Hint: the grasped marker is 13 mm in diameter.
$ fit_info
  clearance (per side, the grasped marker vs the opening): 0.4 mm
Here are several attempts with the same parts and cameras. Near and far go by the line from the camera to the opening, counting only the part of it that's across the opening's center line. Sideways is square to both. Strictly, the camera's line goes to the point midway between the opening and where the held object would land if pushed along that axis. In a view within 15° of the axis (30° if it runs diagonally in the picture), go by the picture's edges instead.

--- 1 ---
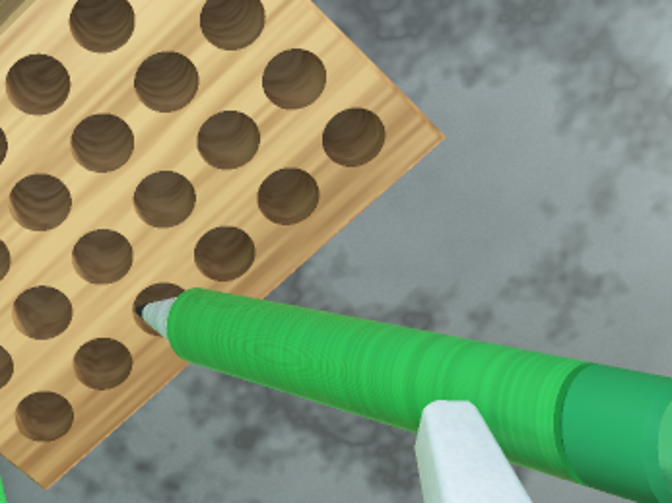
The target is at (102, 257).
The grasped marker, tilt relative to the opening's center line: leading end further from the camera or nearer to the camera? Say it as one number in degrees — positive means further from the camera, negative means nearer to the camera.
20
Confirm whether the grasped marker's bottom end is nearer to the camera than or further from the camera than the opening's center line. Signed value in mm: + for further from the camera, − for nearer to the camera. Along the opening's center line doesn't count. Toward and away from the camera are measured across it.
-1.0
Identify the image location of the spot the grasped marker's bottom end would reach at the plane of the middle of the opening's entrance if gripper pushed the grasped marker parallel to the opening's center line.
(126, 249)

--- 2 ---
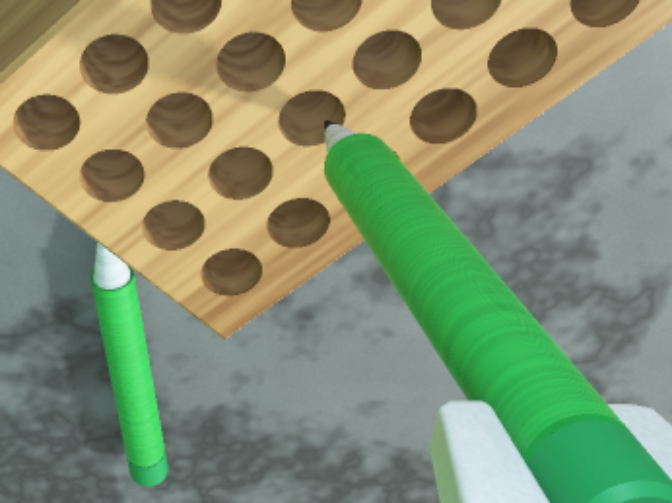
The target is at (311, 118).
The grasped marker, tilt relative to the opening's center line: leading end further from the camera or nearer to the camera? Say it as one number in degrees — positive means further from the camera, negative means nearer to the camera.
10
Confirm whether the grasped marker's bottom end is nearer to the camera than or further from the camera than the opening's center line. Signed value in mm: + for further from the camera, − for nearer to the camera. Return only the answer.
2.3
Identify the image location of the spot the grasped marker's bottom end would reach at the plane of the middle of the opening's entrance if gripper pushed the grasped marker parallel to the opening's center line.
(326, 122)

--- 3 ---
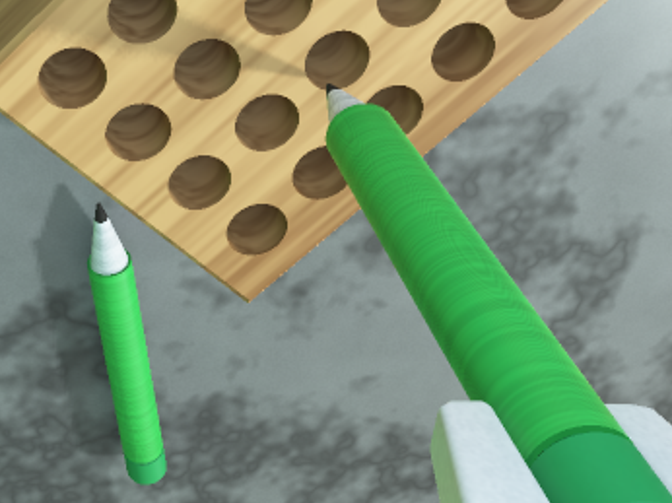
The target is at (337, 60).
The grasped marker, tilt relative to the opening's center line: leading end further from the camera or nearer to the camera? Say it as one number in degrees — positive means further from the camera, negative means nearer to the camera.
7
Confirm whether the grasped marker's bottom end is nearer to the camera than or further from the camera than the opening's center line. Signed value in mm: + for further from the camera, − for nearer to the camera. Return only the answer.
2.0
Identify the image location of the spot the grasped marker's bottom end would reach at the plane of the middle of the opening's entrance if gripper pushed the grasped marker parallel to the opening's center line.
(324, 80)

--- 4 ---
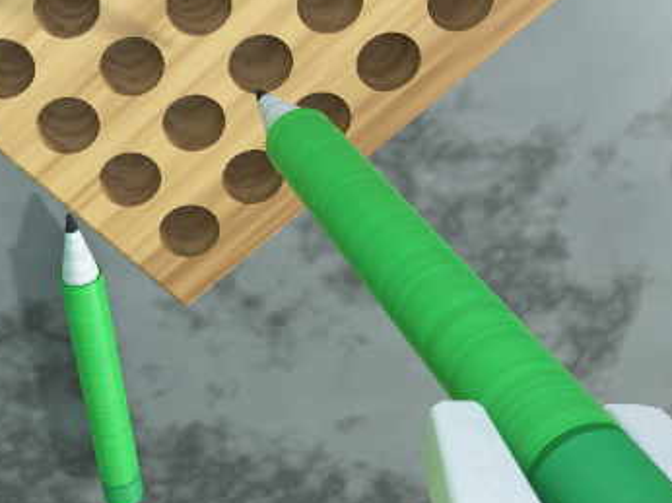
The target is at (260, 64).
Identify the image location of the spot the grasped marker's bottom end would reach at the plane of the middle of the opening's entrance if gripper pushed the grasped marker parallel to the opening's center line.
(247, 70)

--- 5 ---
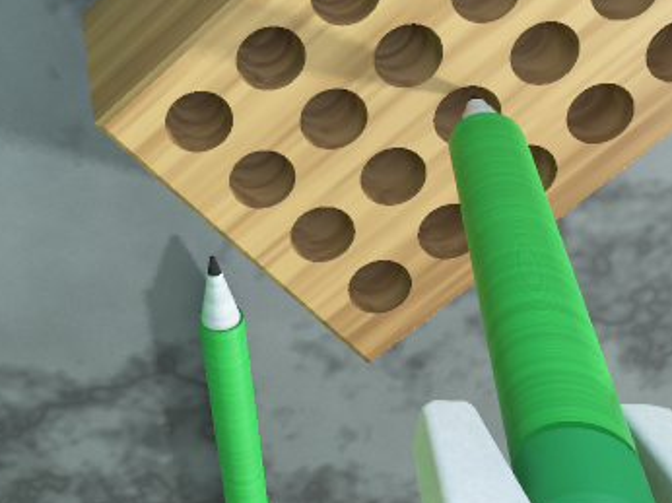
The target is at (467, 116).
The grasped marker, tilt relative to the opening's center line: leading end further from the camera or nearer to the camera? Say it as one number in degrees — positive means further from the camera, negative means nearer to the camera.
12
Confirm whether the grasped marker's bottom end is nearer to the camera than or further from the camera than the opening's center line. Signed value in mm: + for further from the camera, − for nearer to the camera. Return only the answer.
-3.0
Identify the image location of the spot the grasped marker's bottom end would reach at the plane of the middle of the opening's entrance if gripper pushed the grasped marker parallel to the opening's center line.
(473, 95)

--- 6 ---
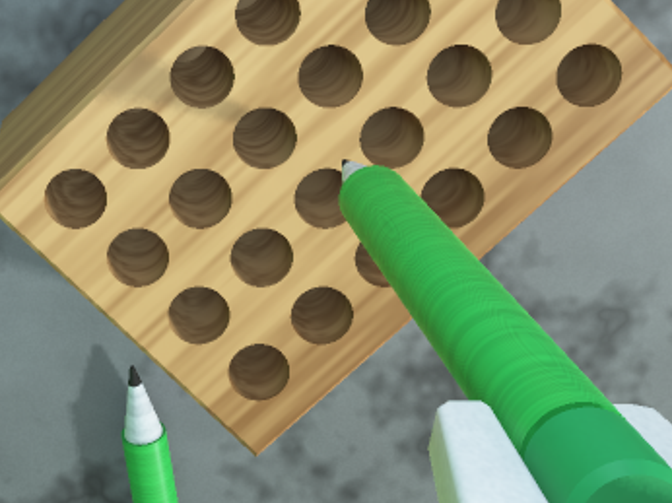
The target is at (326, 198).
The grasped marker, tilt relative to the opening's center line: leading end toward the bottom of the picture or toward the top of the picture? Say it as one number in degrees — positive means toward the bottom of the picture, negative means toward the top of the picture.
0
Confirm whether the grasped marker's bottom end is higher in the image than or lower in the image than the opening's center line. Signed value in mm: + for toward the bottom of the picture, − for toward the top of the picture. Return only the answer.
-11.0
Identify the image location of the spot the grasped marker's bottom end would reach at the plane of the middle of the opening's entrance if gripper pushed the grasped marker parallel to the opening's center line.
(335, 150)

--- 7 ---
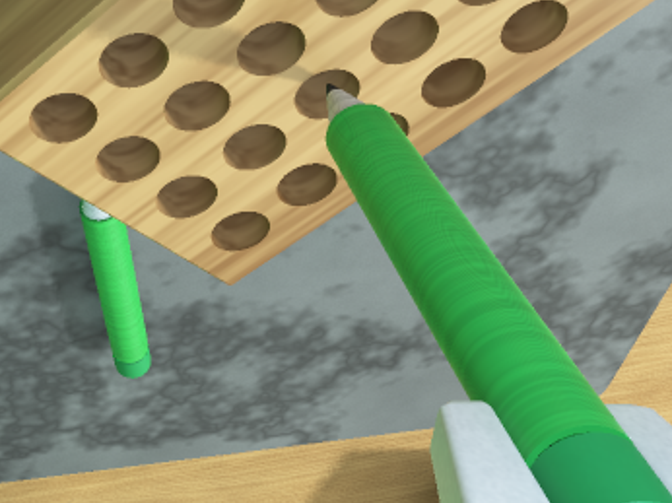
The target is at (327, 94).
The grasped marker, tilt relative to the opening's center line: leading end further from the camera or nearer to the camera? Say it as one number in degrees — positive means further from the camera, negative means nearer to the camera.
18
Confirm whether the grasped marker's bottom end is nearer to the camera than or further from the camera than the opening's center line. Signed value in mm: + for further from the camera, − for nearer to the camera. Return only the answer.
-2.4
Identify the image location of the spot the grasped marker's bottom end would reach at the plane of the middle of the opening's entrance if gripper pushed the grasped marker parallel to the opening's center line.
(328, 85)
